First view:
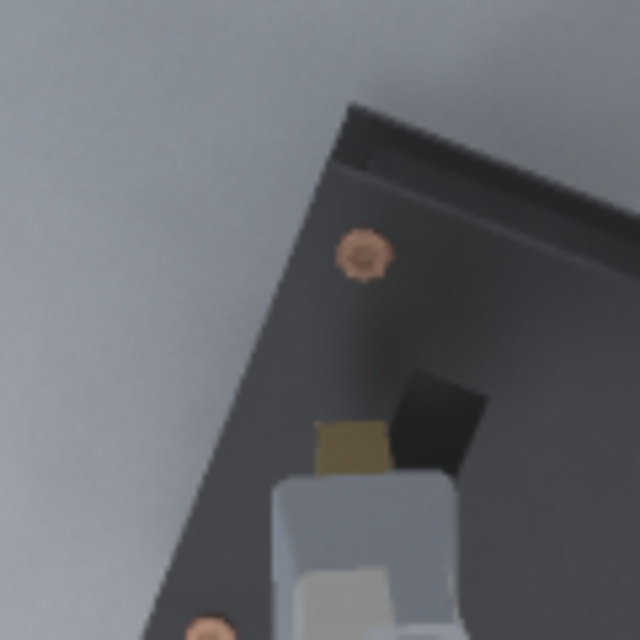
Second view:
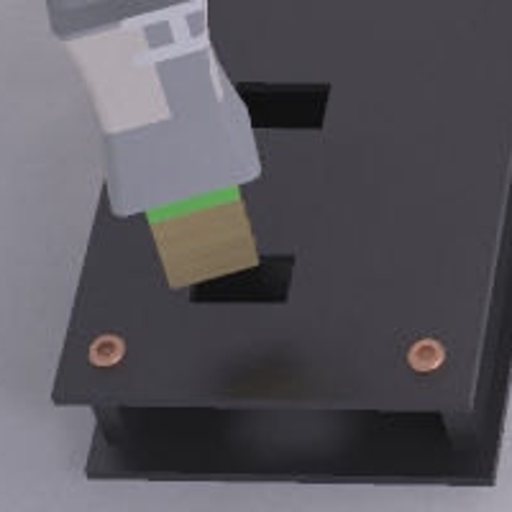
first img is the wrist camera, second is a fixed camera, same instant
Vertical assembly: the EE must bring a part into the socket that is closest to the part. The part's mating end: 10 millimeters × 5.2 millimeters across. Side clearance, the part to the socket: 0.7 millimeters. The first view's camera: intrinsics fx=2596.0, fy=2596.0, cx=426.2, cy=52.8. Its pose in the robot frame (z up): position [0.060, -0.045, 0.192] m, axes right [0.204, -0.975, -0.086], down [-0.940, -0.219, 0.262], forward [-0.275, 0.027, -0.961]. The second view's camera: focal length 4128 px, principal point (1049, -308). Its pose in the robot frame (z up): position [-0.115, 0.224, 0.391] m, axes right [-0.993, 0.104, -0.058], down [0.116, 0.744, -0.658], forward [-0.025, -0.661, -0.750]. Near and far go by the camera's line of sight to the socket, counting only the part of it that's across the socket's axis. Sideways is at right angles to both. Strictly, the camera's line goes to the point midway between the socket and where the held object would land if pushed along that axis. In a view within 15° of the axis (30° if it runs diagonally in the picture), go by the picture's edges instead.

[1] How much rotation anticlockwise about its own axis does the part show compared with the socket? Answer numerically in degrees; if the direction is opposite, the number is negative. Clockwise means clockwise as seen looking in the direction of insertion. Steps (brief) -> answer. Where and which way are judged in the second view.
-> Across its tip, its midline runs from (170, 273) to (254, 249)
Matched to the socket, that would run from (171, 262) to (254, 261)
So it's rolled about 21° anticlockwise
=> 21
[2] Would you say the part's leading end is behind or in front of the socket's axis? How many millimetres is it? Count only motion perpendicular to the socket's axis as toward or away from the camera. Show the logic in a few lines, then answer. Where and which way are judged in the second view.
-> The second view: tip at (212, 261), socket at (242, 278)
The first view: tip at (350, 479), socket at (427, 443)
Let g be the gap along the axis, d the offset away from the second view's camera, and s the offset to the right in the second view
s ≈ -2.4 mm
In the second view it looks 2.9 mm out along the axis: 0.59 g + 0.81 d = 2.9
In the first view it looks -5.2 mm across the axis (right is positive): 0.95 d + 0.3 s = -5.2
Solving: g = 11.4 mm, d = -4.7 mm
=> In front, 4.7 mm
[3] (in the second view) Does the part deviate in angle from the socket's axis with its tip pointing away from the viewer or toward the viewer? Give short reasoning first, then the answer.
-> Tip at (212, 261)
30 mm back along its center line: (151, 67)
If it were straight, that would be at (152, 104)
The difference has a component of 37.2 px away from the viewer
At about 7.34 px/mm, that's 37.2 / 7.34 = 5.1 mm
Its tail end leans asin(5.1 / 30) = 10° that way, so its tip points toward the viewer
=> Toward
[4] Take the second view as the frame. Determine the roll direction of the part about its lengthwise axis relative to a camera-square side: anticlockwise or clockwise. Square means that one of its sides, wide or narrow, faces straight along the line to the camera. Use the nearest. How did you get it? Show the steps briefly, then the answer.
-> Across its tip, its midline runs from (170, 273) to (254, 249)
Square to the camera, that would run from (170, 275) to (254, 248)
So it's rolled about 4° clockwise
=> Clockwise
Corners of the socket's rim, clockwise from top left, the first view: (414, 367), (490, 397), (440, 517), (364, 488)
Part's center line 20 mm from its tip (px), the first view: (368, 606)
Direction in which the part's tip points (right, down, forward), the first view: [-0.09, -0.28, 0.96]
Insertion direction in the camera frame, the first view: [0.09, -0.26, 0.96]
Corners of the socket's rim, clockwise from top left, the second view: (198, 253), (296, 254), (286, 303), (187, 302)
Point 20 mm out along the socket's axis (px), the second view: (204, 178)
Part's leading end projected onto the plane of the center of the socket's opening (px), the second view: (233, 317)
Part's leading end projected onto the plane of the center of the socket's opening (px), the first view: (366, 419)
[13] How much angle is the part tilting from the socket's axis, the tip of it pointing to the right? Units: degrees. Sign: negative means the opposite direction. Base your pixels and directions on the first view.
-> -10
